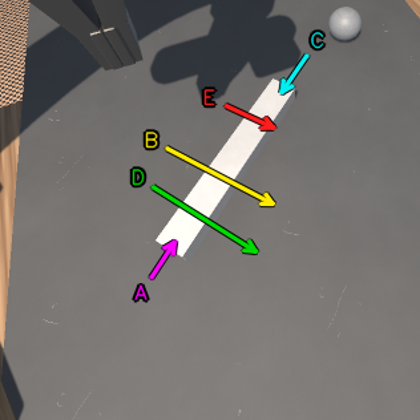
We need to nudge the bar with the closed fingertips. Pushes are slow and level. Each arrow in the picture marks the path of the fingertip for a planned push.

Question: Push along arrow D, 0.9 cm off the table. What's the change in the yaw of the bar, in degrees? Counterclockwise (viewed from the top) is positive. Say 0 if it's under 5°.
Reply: 42
